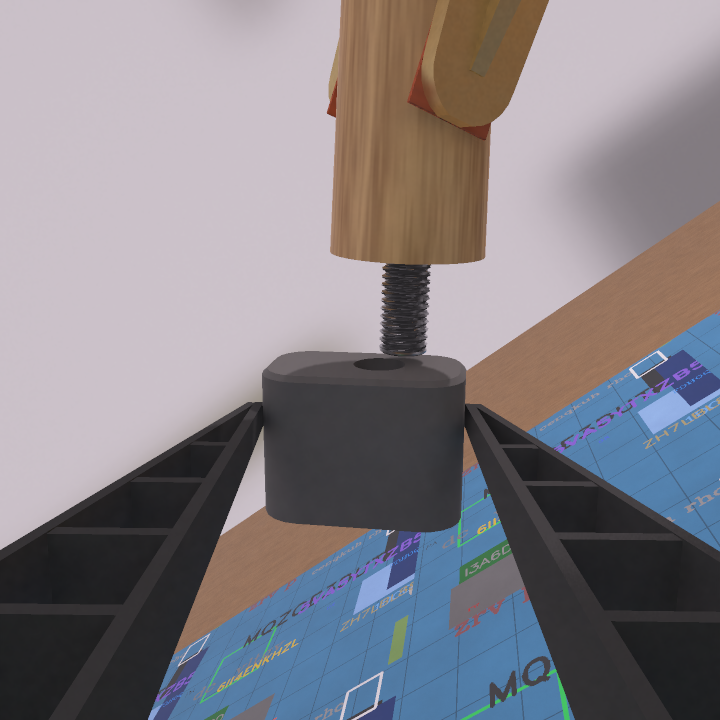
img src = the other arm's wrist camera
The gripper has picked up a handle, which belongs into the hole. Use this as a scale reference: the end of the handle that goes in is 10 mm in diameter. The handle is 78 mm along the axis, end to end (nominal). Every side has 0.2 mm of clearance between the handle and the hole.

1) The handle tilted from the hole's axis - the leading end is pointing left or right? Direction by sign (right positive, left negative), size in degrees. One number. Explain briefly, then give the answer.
Leading end at (402,350)
50 mm back along its center line: (414,92)
If it were straight, that would be at (406,93)
The difference has a component of 7.4 px right
At about 5.32 px/mm, that's 7.4 / 5.32 = 1.4 mm
Its tail end leans asin(1.4 / 50) = 2° that way, so its leading end points left
Answer: -2
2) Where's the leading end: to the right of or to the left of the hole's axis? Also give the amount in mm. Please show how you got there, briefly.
Leading end at (402,350), hole at (379,364)
Gap along the axis ≈ 2.1 mm
Pushed straight in, it lands at (402,361)
Its miss has a component of 23.4 px right
Scale that way ≈ 4.93 px/mm
Offset = 23.4 / 4.93 = 4.7 mm
Answer: right, 4.7 mm
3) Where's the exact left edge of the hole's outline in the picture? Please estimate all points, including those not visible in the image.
(353,363)
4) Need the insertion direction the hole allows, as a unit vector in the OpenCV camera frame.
[0.00, 0.97, 0.23]
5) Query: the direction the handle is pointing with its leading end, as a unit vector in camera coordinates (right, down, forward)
[-0.03, 0.97, 0.26]
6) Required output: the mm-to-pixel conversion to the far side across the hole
1.2
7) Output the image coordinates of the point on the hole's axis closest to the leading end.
(379,353)
